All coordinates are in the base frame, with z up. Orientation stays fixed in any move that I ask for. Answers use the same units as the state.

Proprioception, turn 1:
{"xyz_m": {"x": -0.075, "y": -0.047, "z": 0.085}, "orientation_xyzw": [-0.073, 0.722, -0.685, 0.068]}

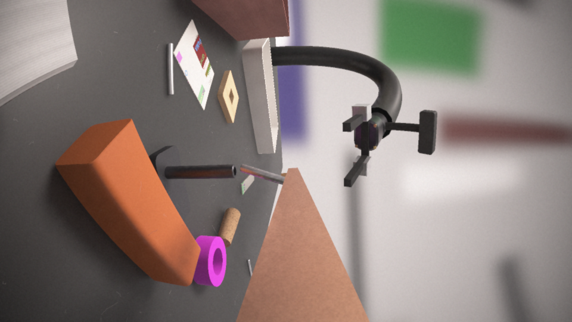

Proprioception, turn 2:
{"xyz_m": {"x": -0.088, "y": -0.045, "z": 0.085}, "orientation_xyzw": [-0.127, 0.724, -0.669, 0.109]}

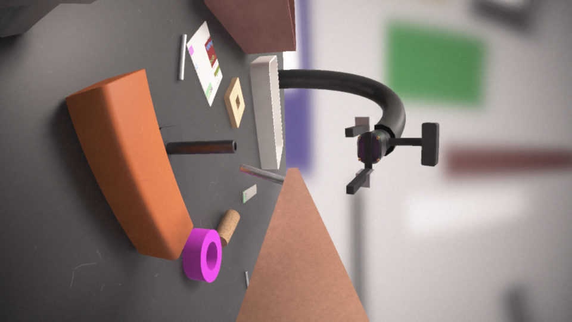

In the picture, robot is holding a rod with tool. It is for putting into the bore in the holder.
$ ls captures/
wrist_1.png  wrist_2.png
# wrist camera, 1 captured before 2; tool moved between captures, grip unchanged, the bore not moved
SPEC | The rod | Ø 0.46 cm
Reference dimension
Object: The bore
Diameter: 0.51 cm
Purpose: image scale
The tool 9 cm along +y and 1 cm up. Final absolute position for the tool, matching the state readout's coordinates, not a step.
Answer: {"x": -0.088, "y": 0.045, "z": 0.095}
